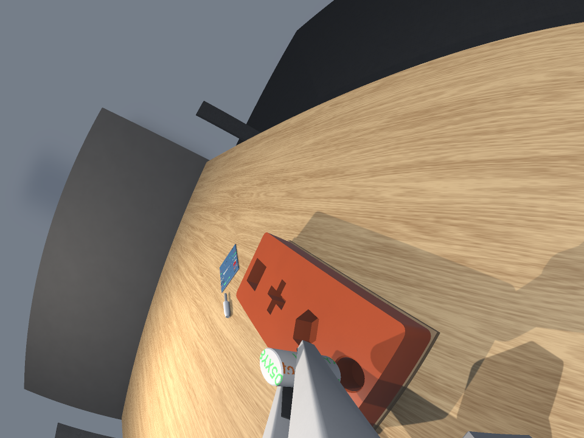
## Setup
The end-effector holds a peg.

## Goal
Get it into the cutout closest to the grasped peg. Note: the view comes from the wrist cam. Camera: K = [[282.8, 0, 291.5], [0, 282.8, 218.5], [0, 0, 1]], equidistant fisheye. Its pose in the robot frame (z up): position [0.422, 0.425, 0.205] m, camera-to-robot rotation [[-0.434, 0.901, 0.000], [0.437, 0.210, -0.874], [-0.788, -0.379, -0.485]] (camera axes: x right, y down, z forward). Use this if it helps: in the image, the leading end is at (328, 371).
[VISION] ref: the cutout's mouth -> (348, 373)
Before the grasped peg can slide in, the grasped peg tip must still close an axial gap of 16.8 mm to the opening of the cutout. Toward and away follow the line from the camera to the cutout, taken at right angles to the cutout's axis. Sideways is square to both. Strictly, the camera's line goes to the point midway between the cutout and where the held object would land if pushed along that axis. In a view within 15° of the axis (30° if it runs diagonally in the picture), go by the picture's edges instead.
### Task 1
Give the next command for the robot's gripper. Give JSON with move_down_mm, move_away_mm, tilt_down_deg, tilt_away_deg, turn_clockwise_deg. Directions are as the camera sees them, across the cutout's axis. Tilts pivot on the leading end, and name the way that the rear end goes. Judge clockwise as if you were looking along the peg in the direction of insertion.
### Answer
{"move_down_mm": 0.9, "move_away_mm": 0.4, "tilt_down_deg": 0, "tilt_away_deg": 0, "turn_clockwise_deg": 0}

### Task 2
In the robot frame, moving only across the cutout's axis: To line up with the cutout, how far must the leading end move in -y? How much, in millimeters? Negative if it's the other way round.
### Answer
-0.2

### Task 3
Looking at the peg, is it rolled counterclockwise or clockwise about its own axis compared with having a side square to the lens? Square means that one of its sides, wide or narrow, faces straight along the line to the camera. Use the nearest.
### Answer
Clockwise

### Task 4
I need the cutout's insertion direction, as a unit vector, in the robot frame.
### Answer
[0.00, 0.00, -1.00]

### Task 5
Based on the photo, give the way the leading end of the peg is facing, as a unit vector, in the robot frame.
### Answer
[0.00, 0.00, -1.00]

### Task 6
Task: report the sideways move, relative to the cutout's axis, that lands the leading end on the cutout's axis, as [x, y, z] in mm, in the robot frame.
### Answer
[0.9, 0.2, 0.0]

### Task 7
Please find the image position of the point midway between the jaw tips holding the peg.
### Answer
(296, 362)

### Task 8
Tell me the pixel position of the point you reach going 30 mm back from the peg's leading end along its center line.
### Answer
(282, 367)

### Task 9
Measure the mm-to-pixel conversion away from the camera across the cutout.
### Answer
1.3

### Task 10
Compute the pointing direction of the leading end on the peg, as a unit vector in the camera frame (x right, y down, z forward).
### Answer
[0.79, 0.38, 0.49]

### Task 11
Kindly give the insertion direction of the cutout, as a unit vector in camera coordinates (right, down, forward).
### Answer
[0.79, 0.38, 0.49]

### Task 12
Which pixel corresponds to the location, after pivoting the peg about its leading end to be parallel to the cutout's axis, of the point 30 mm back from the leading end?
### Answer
(282, 367)

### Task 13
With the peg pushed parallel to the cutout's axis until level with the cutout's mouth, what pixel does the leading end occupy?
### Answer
(349, 372)

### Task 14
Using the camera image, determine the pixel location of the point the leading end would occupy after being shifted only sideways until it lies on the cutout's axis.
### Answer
(327, 373)
